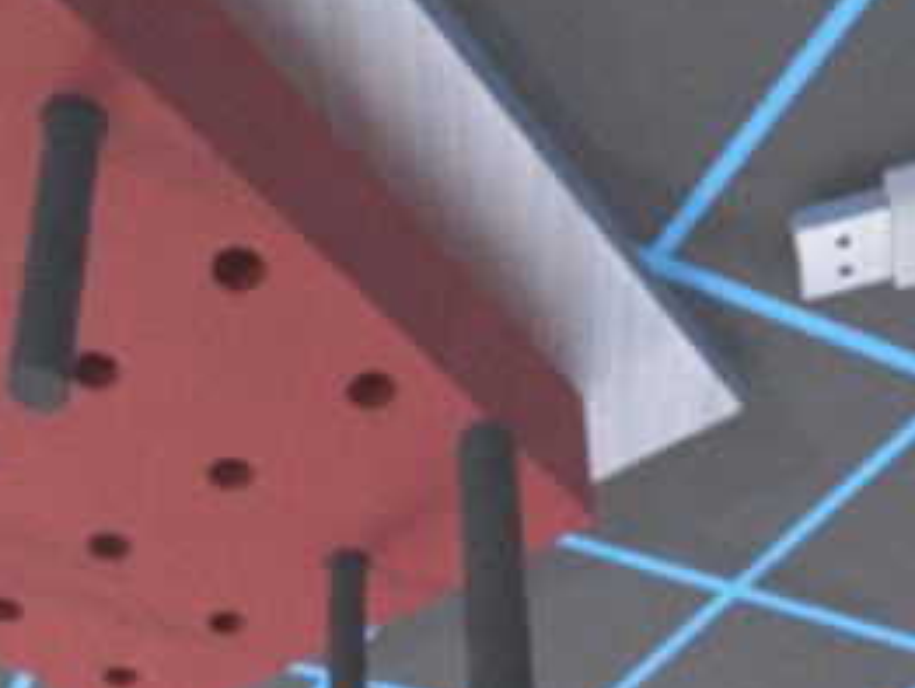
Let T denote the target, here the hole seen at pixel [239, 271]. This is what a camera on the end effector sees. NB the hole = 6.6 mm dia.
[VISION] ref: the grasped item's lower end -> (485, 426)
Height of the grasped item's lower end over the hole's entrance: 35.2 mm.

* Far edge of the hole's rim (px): (240, 293)
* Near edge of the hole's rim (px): (237, 248)
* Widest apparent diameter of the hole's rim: 56 px
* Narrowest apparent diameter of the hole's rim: 45 px
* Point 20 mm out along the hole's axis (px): (232, 399)
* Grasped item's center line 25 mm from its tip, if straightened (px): (496, 636)
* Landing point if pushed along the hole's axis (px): (472, 182)
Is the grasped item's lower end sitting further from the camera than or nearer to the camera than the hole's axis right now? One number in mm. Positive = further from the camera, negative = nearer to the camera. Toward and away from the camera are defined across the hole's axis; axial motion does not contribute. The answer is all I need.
-12
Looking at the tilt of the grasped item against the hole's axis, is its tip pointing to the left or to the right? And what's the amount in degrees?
0 degrees
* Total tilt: 0 degrees
